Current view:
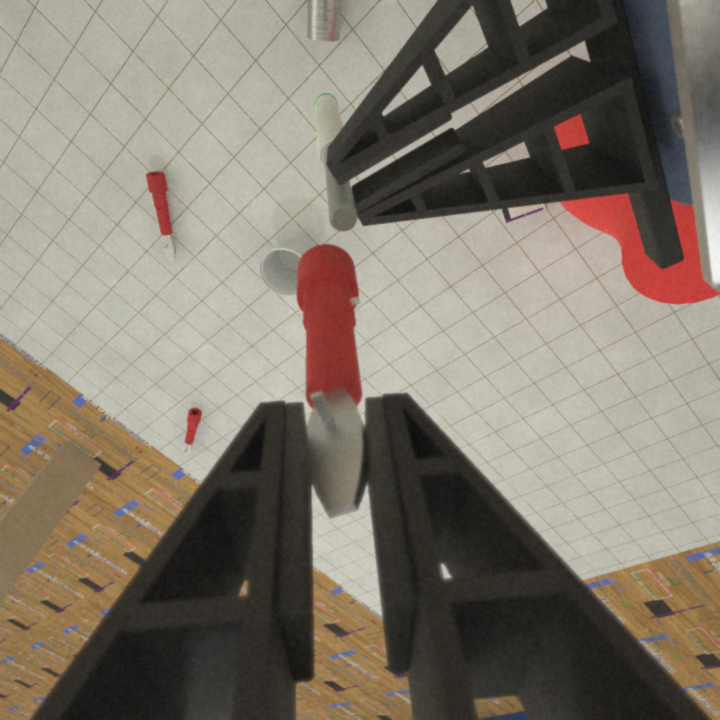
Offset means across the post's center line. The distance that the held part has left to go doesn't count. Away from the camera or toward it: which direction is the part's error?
Away from the camera.
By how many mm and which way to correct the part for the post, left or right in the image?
5 mm right
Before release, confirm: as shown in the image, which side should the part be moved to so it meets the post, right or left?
Right
